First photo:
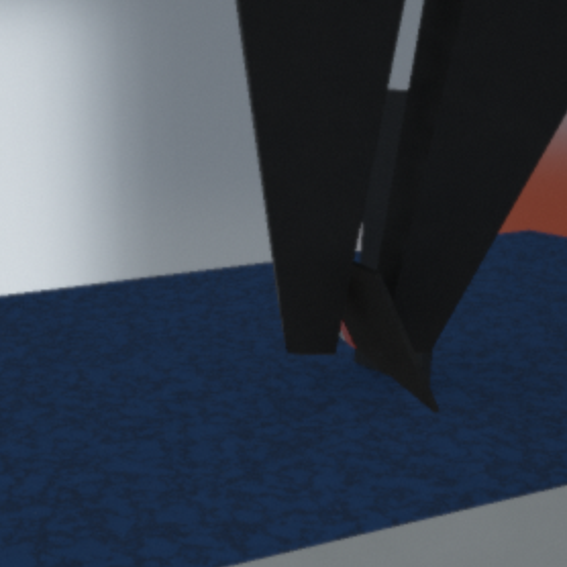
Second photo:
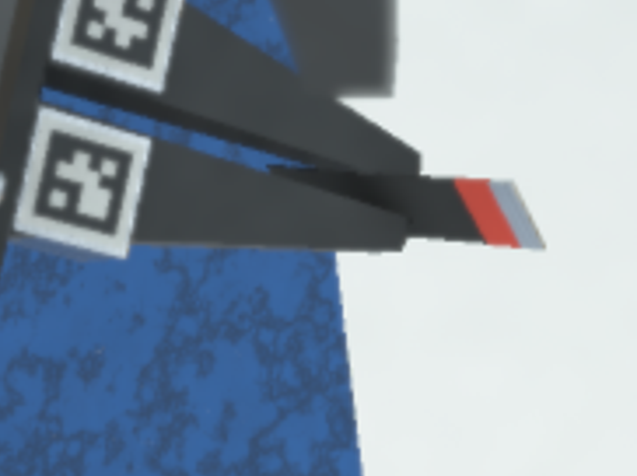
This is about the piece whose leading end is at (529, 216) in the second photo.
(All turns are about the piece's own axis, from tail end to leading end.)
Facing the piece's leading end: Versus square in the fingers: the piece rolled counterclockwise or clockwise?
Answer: clockwise
